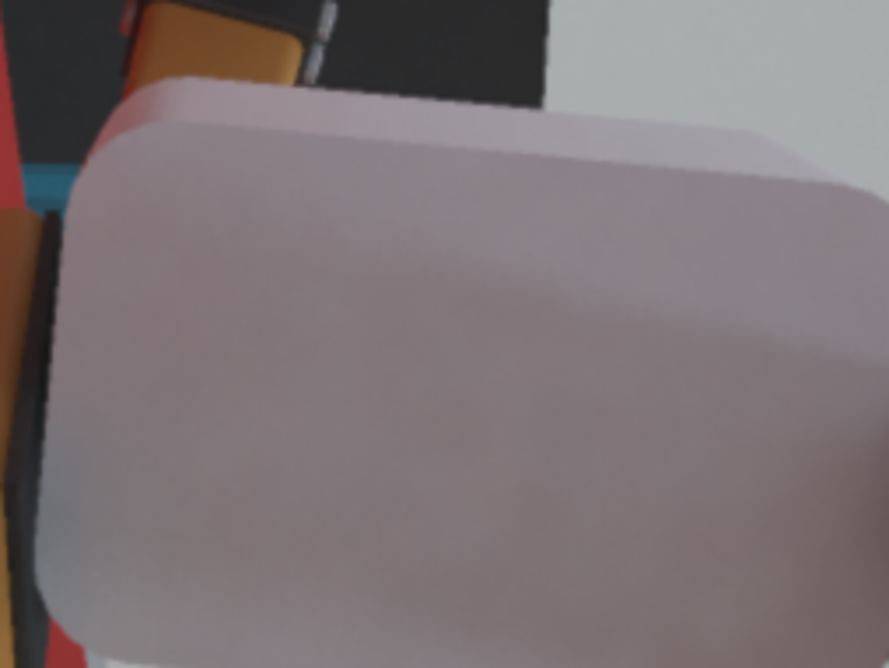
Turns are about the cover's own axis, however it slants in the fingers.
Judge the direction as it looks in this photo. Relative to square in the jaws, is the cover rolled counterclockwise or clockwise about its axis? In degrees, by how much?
clockwise, 5.5 degrees
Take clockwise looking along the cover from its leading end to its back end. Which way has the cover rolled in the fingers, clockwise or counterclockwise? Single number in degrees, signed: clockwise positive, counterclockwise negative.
-5.5
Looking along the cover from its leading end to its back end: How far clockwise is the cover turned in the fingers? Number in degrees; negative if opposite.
-5.5
